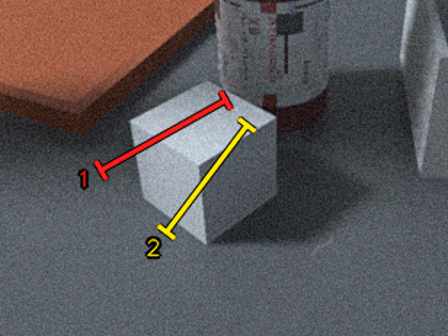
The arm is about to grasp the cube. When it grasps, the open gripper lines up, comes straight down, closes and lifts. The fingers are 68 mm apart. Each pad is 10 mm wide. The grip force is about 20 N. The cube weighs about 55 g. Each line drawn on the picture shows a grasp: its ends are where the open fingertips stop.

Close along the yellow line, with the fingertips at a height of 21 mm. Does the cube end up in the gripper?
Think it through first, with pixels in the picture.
Open fingertips: (166, 232) and (247, 125)
Way in: clear.
The fingers overlap it by 18 mm from their tips.
Width at the pads: 46 mm
Once gripped, the pads press on it about 10° from head-on.
Weight: about 55 g
Center of mass: (206, 159), 7 mm horizontally from the middle of where it's gripped
The pads can hold that.
Answer: Yes.
